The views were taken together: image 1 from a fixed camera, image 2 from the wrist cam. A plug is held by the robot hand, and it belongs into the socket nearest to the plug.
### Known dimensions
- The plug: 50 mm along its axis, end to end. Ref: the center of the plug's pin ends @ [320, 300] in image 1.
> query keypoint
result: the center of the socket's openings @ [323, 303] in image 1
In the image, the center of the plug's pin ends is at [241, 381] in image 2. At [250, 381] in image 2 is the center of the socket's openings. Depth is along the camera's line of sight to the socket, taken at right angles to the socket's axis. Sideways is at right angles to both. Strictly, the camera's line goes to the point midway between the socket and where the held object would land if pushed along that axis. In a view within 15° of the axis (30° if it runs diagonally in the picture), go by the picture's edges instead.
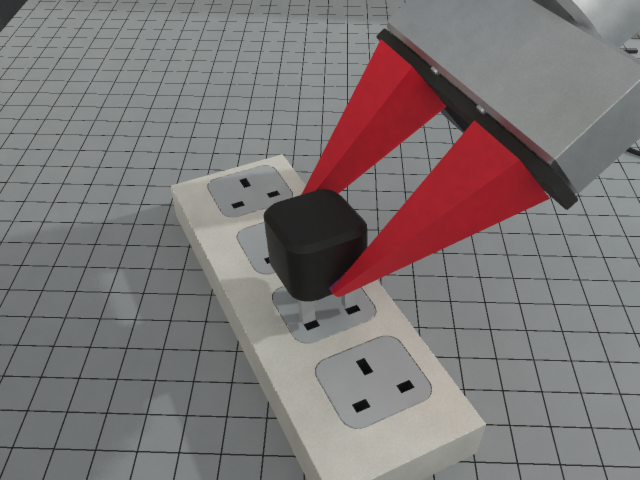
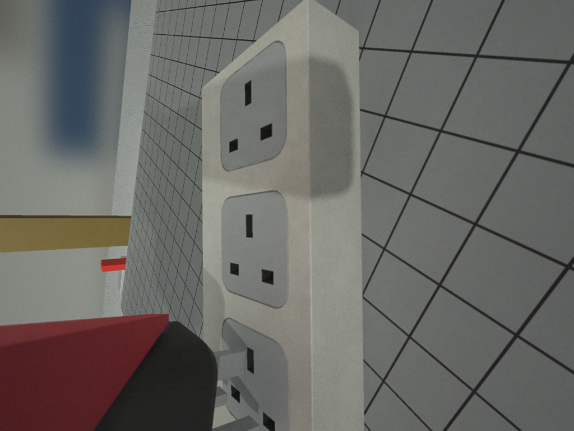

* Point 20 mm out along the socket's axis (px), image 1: [323, 275]
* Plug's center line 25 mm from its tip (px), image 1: [317, 260]
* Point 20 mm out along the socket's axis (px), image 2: [197, 403]
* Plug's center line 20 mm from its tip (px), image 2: [186, 396]
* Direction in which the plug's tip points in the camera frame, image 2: [0.76, 0.13, 0.63]
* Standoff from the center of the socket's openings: 3 mm
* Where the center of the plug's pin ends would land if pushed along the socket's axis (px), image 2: [248, 378]
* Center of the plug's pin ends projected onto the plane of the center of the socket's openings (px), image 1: [320, 304]

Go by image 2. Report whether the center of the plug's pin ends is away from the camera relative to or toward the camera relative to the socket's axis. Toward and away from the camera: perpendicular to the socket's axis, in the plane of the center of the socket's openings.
Away

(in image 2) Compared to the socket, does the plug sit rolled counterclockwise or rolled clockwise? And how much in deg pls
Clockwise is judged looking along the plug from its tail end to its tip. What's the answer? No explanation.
1° clockwise

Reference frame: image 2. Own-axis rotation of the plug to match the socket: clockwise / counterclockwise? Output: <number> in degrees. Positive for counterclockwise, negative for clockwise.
+1

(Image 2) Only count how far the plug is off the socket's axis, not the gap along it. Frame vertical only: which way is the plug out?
Toward the top

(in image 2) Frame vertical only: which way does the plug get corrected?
Toward the bottom

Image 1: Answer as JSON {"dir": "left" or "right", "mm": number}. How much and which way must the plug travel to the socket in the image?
{"dir": "right", "mm": 2}

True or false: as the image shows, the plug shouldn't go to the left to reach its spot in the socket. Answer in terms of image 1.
True

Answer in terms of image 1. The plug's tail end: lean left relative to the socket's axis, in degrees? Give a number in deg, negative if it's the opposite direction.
+4

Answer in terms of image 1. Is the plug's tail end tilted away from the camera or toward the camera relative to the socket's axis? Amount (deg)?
6° away

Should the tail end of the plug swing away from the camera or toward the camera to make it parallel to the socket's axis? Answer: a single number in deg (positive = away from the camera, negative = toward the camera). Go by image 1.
-6
